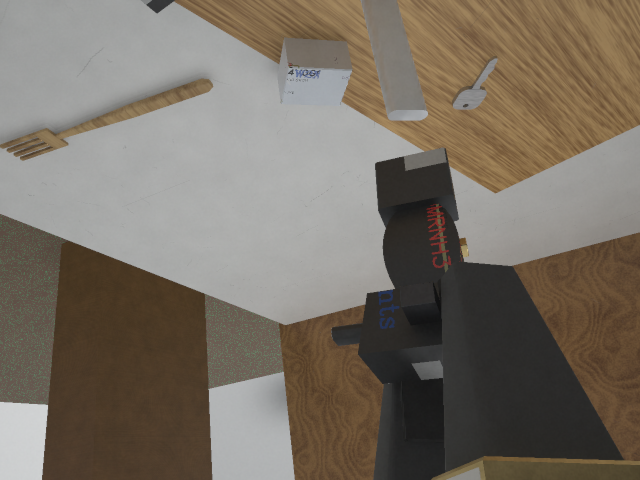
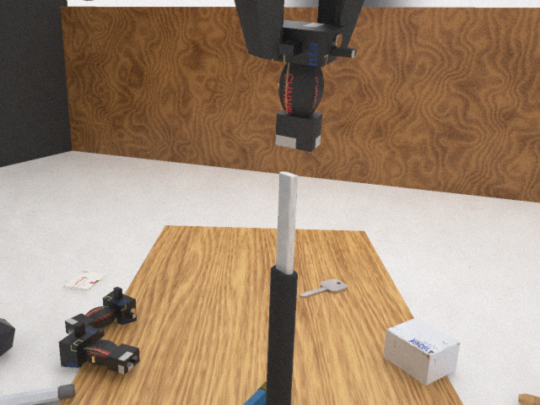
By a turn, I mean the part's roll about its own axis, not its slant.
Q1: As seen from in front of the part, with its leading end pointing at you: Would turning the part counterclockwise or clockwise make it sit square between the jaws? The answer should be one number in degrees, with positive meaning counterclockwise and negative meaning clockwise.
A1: 28

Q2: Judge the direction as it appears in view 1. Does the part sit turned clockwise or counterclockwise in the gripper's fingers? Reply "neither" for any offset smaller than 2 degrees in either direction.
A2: Counterclockwise

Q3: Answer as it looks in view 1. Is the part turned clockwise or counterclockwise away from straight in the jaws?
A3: Counterclockwise

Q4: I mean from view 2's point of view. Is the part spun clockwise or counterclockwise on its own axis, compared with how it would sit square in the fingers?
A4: Counterclockwise
